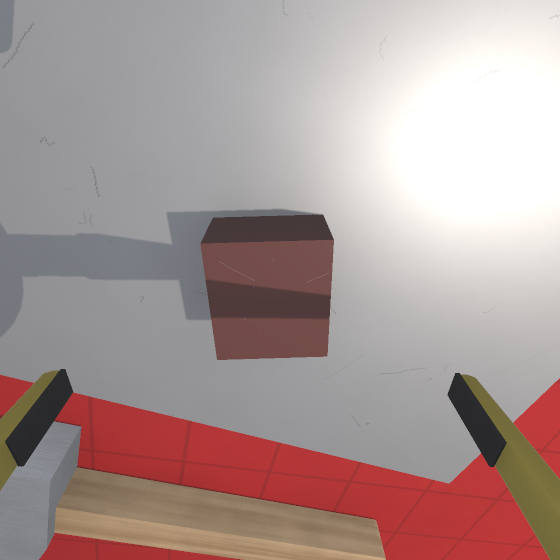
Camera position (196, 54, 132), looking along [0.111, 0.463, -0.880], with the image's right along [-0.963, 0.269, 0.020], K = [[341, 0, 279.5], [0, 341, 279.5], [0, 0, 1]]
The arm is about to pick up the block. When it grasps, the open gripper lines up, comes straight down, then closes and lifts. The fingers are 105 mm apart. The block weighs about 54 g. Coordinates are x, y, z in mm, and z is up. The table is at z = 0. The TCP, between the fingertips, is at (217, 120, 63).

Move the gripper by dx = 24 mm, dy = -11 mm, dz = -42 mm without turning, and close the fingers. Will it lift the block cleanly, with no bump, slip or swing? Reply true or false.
true

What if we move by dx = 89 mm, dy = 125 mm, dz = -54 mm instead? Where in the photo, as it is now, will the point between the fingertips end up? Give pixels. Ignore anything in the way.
(186, 492)

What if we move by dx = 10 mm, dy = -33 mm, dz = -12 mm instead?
(192, 269)

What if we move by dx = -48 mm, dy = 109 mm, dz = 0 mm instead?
(453, 545)
